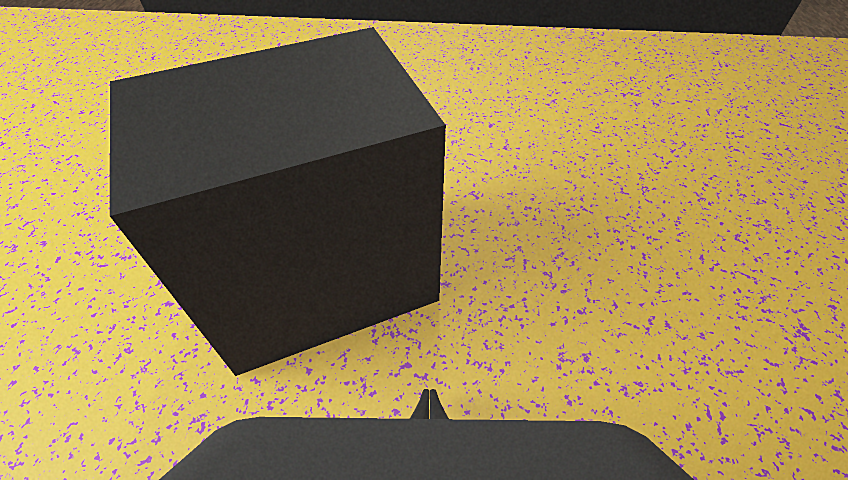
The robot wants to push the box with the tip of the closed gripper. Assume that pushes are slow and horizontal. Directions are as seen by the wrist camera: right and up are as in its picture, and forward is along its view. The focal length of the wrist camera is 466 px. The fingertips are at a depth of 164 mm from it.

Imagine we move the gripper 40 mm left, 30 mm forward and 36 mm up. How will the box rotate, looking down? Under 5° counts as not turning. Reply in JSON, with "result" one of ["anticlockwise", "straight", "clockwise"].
{"result": "straight"}
